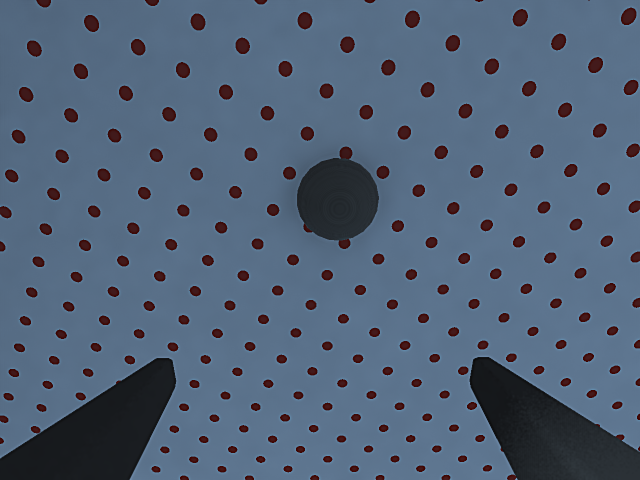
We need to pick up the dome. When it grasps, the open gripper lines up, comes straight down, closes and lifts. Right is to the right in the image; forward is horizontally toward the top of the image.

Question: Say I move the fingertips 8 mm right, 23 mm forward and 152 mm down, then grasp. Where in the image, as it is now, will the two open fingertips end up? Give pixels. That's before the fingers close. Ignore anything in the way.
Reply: (270, 202) and (396, 201)

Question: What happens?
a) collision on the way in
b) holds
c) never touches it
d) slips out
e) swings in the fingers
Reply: b

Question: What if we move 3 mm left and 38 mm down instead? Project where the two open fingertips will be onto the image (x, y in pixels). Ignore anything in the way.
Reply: (207, 307) and (425, 307)

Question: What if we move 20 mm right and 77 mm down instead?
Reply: (273, 271) and (445, 270)

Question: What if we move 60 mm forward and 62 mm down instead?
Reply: (216, 160) and (428, 159)

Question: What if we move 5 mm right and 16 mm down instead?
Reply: (207, 339) and (465, 339)

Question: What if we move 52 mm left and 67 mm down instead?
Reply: (130, 279) and (312, 278)

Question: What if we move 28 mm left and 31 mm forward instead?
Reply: (63, 282) and (390, 280)

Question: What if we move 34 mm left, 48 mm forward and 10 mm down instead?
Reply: (50, 214) and (366, 213)

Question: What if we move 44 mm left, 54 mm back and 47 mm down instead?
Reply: (144, 392) and (327, 391)
